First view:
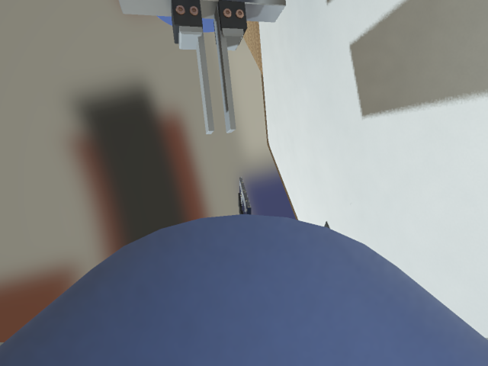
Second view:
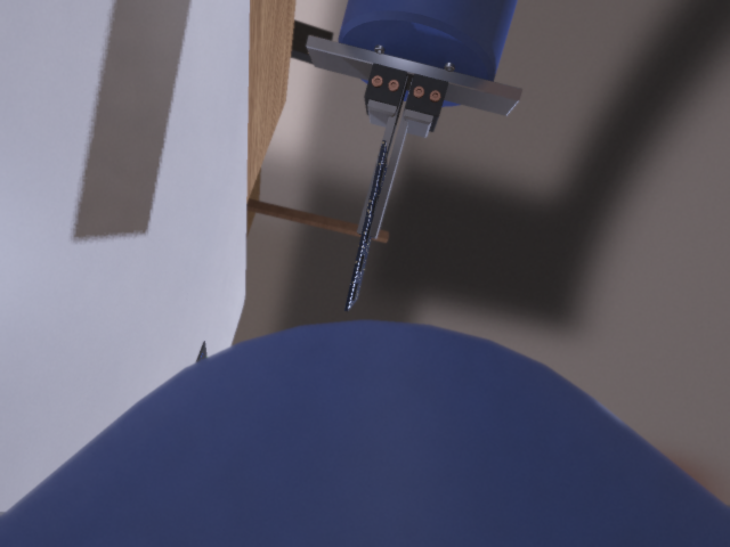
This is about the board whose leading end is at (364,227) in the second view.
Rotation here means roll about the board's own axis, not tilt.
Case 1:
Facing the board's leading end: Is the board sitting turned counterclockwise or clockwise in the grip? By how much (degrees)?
3° counterclockwise

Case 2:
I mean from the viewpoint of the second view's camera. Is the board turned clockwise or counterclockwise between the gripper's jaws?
Counterclockwise
